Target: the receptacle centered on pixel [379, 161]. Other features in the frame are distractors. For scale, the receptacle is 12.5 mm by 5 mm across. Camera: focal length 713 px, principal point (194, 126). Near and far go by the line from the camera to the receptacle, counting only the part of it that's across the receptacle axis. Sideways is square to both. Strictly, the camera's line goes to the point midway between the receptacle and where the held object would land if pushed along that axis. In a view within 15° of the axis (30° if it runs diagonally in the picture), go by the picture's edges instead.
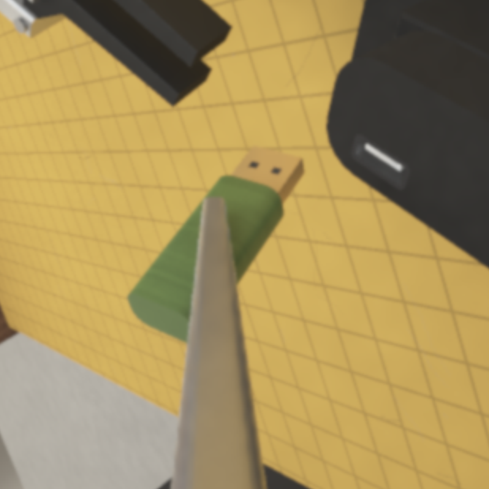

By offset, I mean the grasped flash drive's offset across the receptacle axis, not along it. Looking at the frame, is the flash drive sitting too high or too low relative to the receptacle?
Too high
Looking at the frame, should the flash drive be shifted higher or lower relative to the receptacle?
Lower
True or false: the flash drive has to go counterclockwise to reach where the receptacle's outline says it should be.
False.
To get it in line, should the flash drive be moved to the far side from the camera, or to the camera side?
To the camera side, 6.2 mm.
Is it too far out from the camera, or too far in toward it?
Too far out from the camera, 6.2 mm.
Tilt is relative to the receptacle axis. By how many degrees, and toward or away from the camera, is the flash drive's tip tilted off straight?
2 degrees, away from the camera.
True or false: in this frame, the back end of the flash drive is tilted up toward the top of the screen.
False
